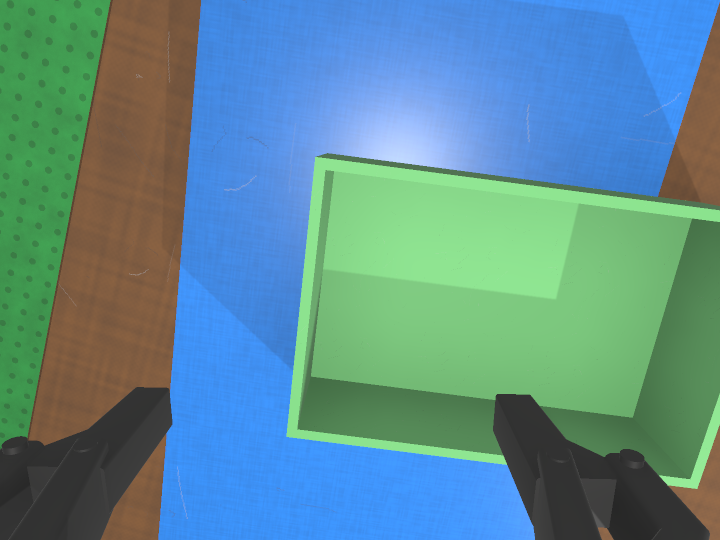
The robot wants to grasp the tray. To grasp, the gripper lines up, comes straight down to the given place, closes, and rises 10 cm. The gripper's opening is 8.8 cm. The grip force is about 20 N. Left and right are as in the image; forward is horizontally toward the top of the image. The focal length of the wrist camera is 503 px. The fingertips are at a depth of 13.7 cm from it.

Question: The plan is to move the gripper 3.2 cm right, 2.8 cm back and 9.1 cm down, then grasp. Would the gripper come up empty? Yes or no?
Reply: Yes

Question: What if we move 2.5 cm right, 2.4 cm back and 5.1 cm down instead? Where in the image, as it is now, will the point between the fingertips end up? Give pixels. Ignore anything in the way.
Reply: (409, 398)

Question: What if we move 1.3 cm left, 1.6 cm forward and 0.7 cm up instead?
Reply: (277, 368)

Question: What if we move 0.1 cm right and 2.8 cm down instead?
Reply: (341, 365)

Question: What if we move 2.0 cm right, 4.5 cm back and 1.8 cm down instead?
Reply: (397, 504)

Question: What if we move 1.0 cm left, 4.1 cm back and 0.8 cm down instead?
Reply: (304, 515)

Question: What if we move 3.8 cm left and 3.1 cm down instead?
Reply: (224, 360)

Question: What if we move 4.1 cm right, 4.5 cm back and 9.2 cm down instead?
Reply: (436, 393)
